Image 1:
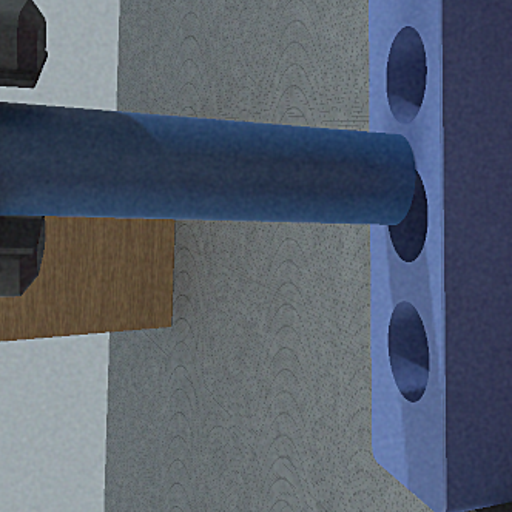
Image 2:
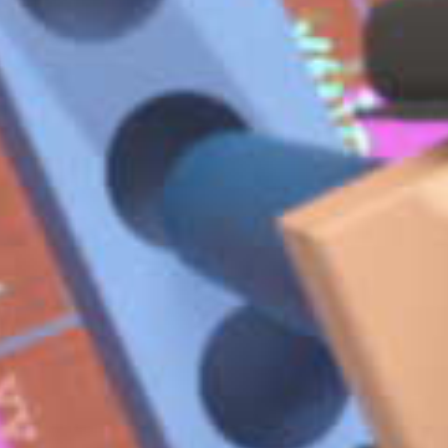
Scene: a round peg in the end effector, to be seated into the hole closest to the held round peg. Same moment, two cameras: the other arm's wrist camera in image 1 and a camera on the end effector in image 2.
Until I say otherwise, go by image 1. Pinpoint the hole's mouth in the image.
x=406, y=212
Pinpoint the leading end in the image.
x=394, y=179
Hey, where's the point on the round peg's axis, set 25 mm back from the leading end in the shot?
x=246, y=171
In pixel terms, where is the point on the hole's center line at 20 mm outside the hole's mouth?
x=286, y=216
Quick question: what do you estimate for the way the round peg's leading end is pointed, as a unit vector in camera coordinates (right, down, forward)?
[0.90, 0.06, 0.43]
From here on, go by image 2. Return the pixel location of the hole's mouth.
x=184, y=171
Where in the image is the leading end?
x=236, y=208
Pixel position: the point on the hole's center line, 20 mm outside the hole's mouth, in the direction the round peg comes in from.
x=233, y=171
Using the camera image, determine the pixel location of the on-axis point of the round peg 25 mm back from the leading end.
x=307, y=233
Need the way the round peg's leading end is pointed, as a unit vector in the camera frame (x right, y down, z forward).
[-0.23, -0.07, 0.97]
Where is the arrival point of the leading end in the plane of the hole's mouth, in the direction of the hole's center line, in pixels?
x=235, y=208
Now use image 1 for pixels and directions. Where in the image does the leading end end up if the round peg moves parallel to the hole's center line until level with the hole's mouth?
x=398, y=179
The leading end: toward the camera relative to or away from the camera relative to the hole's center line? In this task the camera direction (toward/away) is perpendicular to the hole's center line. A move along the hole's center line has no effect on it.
Away
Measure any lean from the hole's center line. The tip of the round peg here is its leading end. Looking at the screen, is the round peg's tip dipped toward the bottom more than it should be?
Yes
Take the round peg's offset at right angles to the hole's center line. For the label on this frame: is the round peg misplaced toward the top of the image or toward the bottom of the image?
Top
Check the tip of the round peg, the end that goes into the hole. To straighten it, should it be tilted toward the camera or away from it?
Toward the camera
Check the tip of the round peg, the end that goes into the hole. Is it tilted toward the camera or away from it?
Away from it
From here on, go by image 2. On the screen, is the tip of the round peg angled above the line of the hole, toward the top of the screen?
Yes
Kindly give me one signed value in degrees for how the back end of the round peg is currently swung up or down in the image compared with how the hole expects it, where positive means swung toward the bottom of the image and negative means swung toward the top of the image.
+3.8°
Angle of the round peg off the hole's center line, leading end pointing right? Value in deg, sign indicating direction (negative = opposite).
0.0
